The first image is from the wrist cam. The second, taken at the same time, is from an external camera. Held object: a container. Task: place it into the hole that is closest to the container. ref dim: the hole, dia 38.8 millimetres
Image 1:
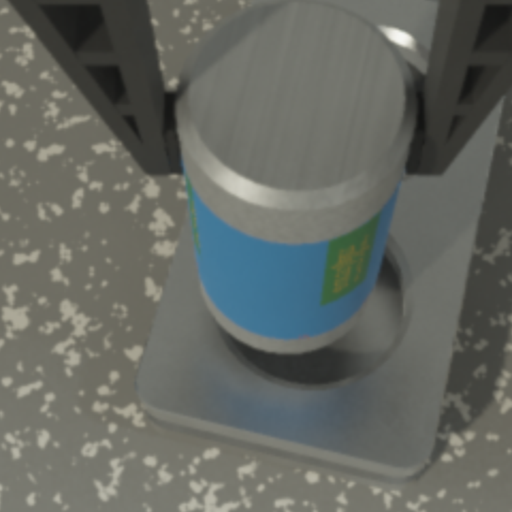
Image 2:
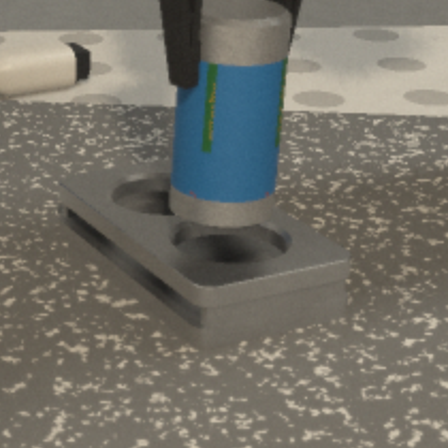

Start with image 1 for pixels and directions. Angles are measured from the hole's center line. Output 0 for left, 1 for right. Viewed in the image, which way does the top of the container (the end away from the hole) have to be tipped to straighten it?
0
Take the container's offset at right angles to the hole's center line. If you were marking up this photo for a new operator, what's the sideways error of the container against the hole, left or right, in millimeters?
Left, 5.1 mm
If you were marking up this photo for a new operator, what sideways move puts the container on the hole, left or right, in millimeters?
Right, 5.1 mm
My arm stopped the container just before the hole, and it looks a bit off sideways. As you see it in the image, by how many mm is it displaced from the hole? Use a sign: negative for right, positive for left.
+5.1 mm
